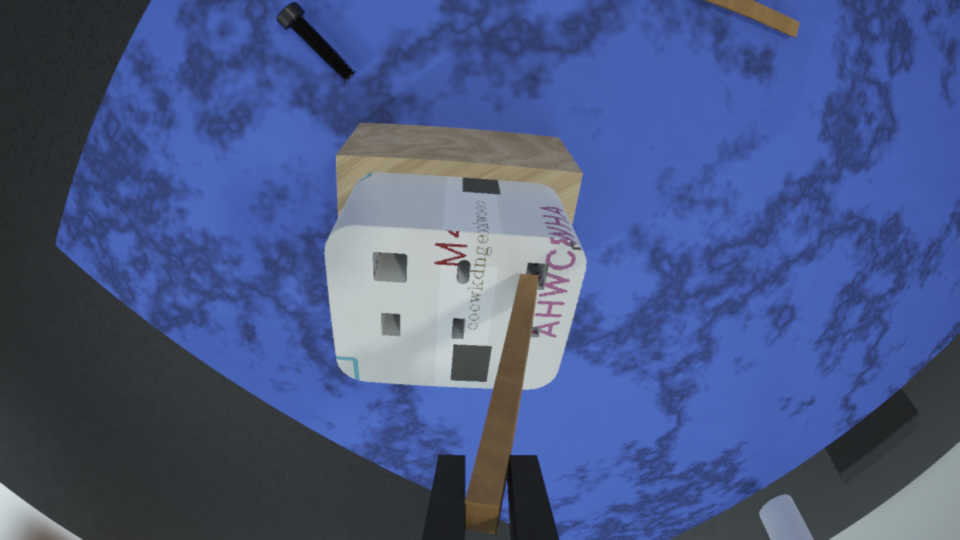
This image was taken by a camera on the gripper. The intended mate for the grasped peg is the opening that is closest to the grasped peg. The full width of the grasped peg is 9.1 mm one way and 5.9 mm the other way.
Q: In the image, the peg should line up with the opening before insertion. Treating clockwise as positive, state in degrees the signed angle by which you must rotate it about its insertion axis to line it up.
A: +5°
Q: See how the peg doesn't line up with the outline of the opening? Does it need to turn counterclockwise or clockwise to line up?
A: clockwise
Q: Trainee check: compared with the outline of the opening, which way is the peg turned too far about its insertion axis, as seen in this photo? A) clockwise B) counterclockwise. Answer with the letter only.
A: B
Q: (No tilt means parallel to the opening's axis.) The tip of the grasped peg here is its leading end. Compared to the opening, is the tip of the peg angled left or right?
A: Right.
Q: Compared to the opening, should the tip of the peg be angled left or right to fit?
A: Left.
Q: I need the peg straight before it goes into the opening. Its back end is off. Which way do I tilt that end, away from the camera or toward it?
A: Away from the camera.
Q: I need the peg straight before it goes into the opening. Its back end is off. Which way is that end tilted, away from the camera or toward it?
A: Toward the camera.
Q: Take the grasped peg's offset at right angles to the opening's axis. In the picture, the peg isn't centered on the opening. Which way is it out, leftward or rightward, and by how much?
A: Leftward, 3 mm
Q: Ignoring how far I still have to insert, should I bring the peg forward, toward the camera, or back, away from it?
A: I should bring it forward.
